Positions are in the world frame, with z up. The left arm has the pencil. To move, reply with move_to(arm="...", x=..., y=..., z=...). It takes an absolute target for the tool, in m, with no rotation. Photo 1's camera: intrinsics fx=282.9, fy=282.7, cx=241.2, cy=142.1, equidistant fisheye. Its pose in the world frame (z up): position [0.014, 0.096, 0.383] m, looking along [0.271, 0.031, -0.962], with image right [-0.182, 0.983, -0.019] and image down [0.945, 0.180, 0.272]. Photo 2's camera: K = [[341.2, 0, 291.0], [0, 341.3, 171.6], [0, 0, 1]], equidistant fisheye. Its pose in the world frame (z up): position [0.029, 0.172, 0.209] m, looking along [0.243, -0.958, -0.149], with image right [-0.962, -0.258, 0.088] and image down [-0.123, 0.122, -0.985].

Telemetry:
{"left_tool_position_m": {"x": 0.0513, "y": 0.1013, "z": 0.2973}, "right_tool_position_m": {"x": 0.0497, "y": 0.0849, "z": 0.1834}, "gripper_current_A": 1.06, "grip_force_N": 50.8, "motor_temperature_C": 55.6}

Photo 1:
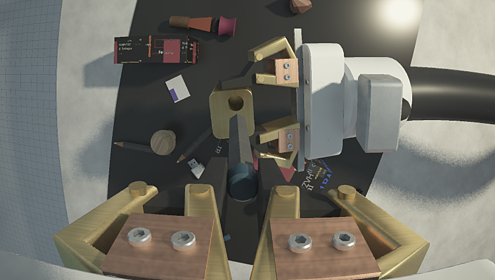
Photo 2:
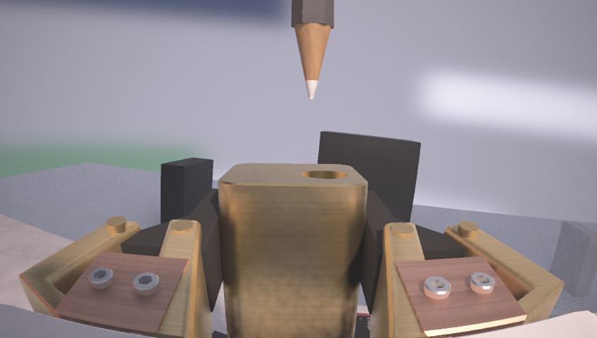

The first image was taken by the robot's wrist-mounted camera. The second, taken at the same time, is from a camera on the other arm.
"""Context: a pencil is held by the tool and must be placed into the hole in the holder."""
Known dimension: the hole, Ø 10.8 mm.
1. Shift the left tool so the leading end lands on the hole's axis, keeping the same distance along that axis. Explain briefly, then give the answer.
Now at {"x": 0.0513, "y": 0.1013, "z": 0.2973}
Move by {"x": -0.0033, "y": -0.0018, "z": 0.0003}
x: 0.0513 - 0.0033 = 0.0480
y: 0.1013 - 0.0018 = 0.0995
z: 0.2973 + 0.0003 = 0.2976
=> move_to(arm="left", x=0.0480, y=0.0995, z=0.2976)
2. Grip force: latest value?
50.8 N
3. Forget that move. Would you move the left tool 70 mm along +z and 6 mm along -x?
move_to(arm="left", x=0.0453, y=0.1013, z=0.3673)
